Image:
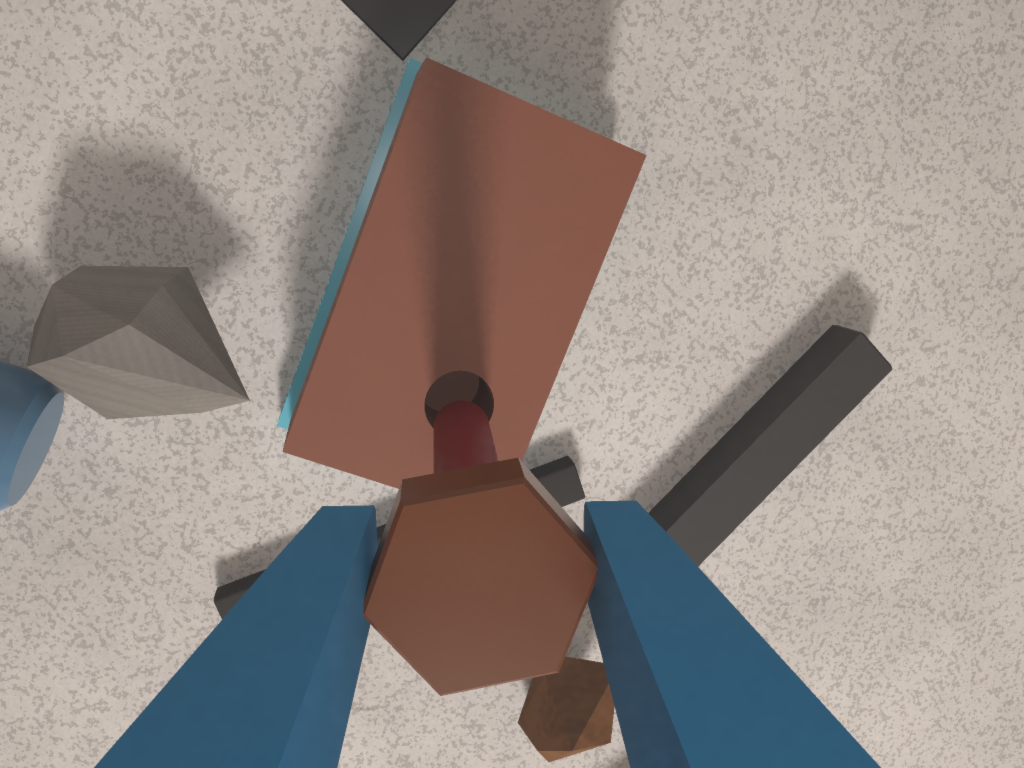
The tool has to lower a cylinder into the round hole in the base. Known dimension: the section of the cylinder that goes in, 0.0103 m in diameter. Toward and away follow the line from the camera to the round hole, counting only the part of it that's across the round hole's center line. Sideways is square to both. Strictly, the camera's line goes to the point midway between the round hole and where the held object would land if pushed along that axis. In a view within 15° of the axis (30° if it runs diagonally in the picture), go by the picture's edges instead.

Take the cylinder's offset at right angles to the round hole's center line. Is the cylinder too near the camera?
No

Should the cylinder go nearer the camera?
Yes

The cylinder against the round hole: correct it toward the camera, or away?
toward the camera

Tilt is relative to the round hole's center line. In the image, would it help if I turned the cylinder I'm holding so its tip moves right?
No

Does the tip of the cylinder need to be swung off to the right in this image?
No.

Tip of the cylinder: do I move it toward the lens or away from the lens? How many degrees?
Toward the lens, 3°
